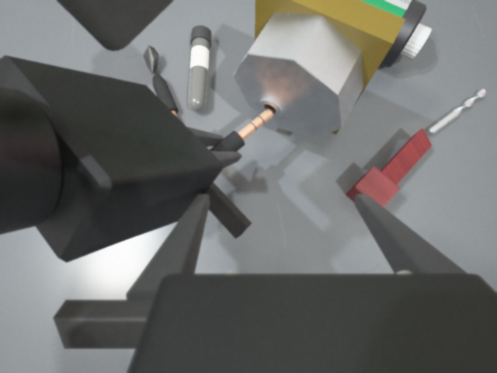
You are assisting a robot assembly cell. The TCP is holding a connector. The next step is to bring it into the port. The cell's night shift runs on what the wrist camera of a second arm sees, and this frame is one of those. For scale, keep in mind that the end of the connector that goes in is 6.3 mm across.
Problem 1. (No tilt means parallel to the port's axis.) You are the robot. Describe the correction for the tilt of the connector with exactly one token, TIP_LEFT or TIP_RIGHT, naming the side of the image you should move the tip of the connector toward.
TIP_LEFT

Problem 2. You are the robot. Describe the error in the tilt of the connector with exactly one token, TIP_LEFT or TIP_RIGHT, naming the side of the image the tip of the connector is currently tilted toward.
TIP_RIGHT

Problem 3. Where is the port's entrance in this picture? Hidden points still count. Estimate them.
(270, 108)

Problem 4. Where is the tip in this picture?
(270, 112)

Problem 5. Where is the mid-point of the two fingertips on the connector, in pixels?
(230, 148)

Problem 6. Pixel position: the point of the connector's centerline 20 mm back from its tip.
(249, 129)

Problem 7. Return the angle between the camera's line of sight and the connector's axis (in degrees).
64

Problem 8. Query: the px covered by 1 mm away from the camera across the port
0.7

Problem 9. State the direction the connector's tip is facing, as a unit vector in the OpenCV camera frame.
[0.73, -0.64, 0.24]

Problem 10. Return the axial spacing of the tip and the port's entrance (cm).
0.09

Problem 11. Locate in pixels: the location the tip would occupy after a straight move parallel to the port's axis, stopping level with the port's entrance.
(271, 111)

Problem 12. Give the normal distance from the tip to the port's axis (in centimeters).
0.27
